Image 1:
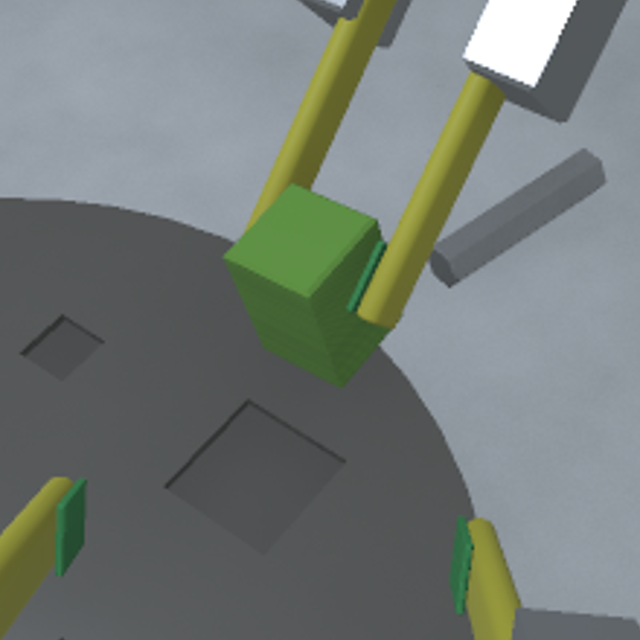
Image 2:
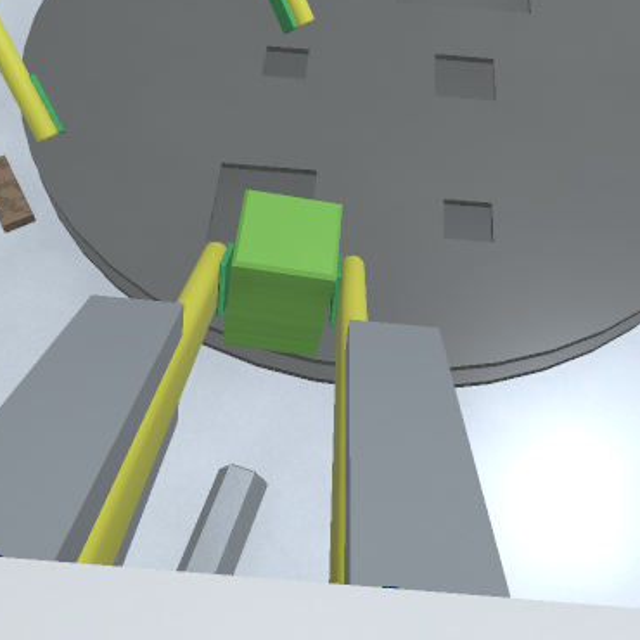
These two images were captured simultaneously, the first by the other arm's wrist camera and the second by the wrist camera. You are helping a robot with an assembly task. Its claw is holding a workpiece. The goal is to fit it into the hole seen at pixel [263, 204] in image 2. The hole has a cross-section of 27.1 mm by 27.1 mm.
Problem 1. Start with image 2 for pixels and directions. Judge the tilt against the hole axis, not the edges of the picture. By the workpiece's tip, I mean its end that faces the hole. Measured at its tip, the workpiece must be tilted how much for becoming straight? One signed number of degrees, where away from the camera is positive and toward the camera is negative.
+4°
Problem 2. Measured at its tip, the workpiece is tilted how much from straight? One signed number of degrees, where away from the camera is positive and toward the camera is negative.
-4°
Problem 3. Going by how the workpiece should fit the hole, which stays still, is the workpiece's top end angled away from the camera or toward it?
The top end is angled 4 degrees away from the camera.
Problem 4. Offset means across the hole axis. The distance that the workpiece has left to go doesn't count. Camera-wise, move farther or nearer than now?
Farther
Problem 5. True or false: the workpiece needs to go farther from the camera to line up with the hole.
True
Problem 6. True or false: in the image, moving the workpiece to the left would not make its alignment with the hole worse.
True
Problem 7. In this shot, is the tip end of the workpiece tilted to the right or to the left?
It's tilted to the left.
